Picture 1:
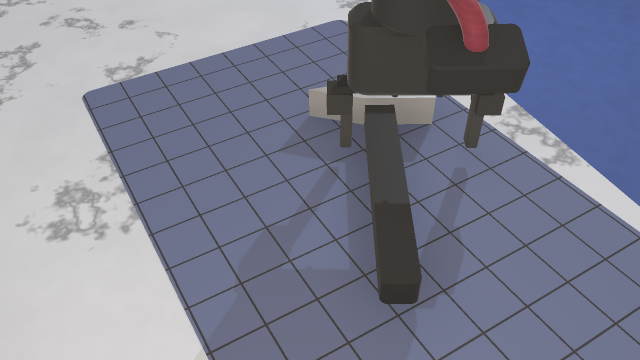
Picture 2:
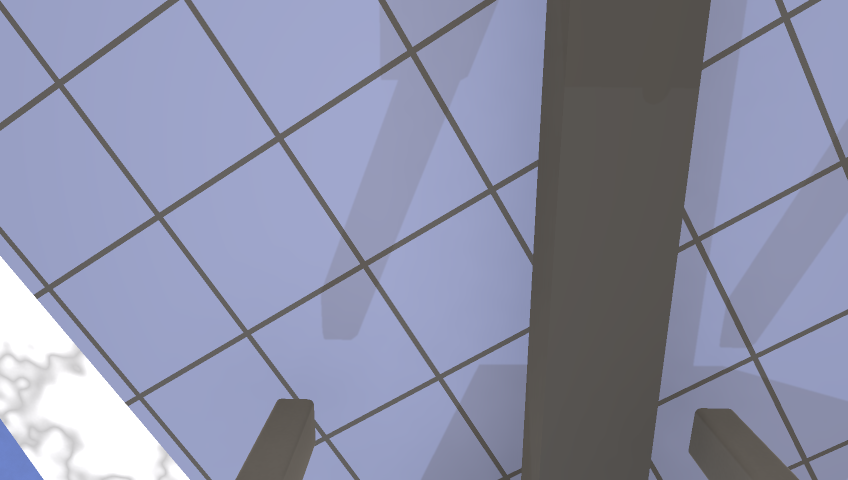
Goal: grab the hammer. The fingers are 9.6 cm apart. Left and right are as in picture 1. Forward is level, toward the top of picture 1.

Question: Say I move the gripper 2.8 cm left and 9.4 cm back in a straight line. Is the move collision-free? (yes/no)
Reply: yes
